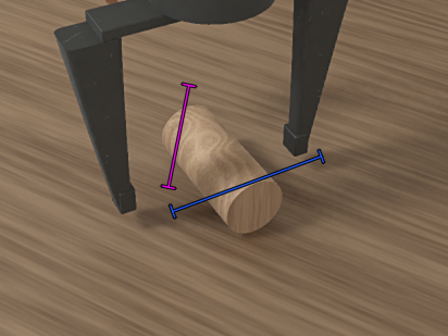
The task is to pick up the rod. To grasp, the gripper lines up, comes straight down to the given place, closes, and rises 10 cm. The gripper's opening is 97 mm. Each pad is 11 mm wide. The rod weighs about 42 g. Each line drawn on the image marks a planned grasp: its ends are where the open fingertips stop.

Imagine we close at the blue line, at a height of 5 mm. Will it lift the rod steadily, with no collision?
Yes
